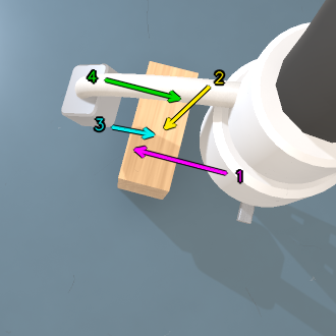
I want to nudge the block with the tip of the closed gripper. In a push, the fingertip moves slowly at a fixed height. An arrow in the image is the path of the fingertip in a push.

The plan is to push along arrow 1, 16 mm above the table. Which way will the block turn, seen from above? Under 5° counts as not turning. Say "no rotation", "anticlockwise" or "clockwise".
clockwise
